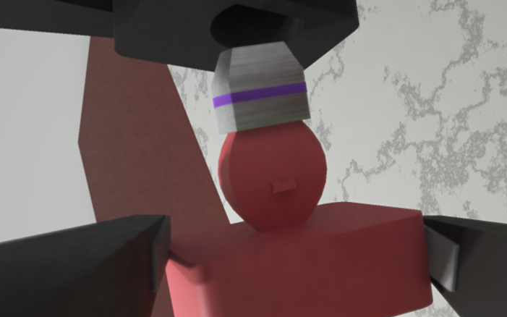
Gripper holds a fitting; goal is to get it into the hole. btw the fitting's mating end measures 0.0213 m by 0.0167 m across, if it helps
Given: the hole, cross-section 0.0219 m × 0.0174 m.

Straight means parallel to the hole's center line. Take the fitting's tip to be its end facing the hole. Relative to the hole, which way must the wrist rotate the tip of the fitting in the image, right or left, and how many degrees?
Right, 4 degrees
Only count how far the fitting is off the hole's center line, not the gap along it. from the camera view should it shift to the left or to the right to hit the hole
to the right
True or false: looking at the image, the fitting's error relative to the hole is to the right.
False
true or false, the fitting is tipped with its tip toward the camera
true
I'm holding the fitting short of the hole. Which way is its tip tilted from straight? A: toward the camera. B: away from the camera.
A
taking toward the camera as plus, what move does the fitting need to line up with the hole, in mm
-1 mm
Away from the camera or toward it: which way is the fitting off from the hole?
toward
